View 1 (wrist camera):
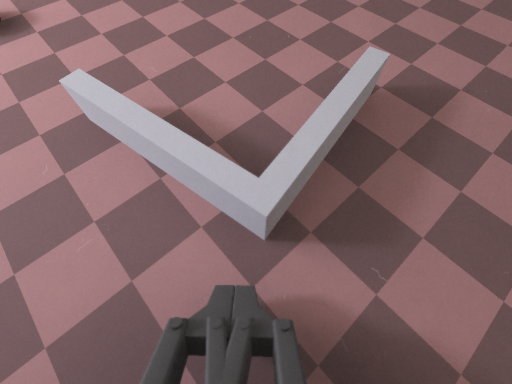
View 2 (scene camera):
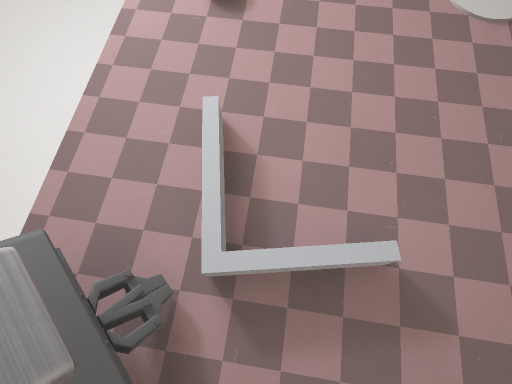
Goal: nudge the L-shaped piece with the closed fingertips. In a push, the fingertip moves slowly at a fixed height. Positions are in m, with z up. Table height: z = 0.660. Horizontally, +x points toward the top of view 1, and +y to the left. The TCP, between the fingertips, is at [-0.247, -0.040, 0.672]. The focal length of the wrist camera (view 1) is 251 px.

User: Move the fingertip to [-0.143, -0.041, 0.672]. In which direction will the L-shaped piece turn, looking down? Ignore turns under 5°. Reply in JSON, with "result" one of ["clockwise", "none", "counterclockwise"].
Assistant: {"result": "counterclockwise"}
